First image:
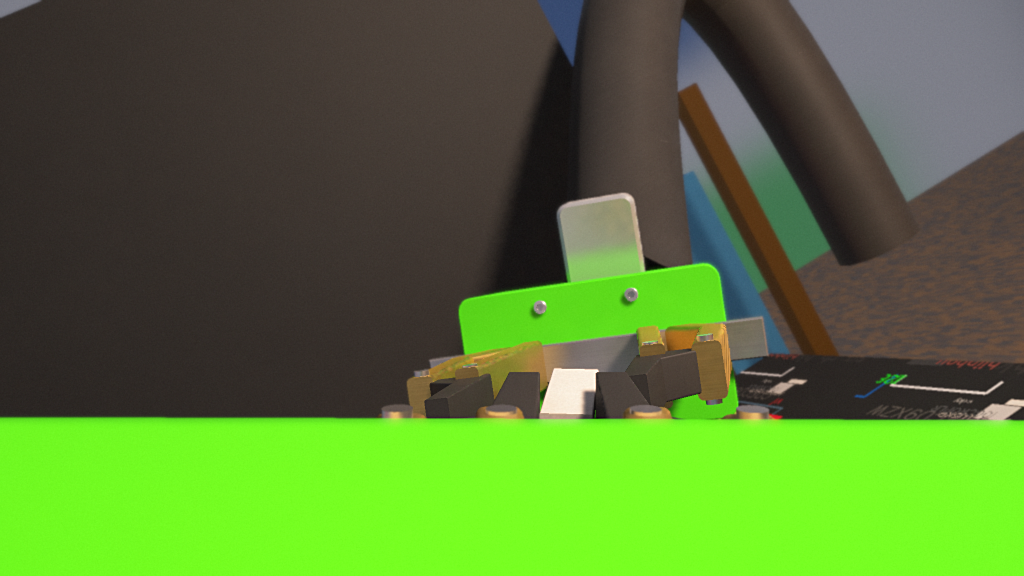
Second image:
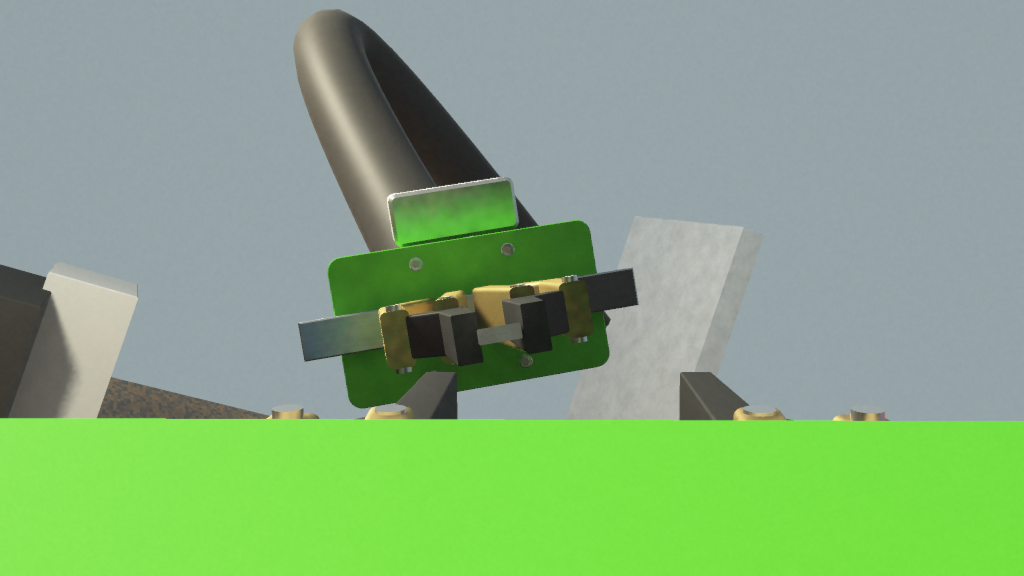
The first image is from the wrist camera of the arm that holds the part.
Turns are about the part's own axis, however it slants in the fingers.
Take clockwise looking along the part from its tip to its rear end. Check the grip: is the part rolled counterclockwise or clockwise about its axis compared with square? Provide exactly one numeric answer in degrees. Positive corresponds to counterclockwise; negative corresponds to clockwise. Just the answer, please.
0

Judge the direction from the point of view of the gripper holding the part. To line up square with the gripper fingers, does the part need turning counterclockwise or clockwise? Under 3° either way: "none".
none
